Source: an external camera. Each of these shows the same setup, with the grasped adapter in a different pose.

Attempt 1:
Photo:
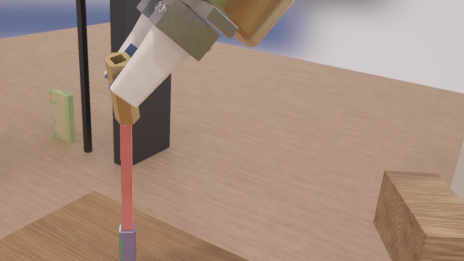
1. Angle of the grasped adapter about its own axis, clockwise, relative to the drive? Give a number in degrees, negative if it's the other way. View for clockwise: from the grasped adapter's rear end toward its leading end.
-30

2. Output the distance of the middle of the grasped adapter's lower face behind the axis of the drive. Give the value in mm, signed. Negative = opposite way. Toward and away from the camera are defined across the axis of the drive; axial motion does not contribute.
-0.7

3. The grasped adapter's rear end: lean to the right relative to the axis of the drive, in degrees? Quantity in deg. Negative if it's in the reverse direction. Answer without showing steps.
-6
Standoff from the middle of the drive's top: 4.0 mm

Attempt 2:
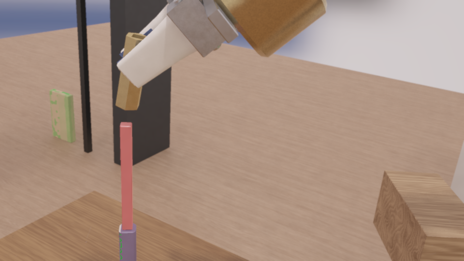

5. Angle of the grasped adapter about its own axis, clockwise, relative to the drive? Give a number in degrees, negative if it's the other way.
7

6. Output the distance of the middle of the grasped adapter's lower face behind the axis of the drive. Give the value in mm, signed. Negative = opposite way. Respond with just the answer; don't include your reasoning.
2.0

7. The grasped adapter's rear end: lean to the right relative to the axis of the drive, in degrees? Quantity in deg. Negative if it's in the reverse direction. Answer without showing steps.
9
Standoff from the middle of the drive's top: 10.6 mm

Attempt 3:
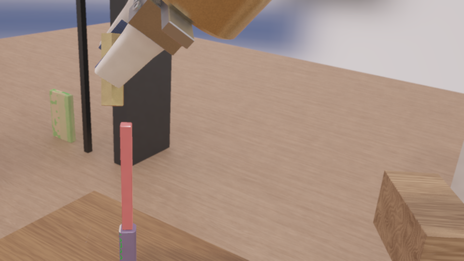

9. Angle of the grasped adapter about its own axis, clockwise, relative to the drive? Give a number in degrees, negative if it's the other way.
-2

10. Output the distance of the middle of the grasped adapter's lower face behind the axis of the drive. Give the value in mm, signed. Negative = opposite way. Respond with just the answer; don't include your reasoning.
8.6

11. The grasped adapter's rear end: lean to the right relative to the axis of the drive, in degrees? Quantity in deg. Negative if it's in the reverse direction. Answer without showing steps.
1
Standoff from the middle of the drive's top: 8.3 mm

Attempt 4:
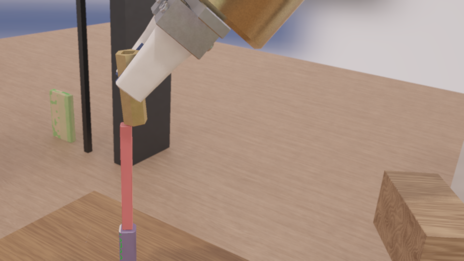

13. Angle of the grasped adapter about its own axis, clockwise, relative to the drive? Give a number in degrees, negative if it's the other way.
9

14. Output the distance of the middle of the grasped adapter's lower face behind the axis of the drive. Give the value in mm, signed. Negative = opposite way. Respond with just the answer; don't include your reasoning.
0.1

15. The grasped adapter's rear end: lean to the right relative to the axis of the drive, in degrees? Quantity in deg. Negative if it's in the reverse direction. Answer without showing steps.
-5
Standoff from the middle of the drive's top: 1.3 mm

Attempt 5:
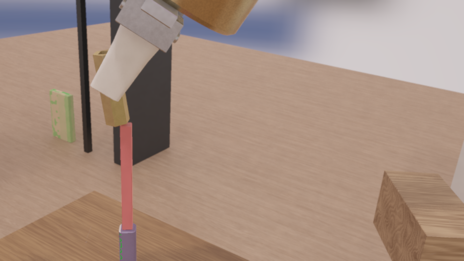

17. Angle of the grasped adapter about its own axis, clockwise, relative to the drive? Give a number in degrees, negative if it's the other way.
8

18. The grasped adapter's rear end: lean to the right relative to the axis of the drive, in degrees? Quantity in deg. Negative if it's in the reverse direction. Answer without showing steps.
-8
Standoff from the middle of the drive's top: 1.0 mm
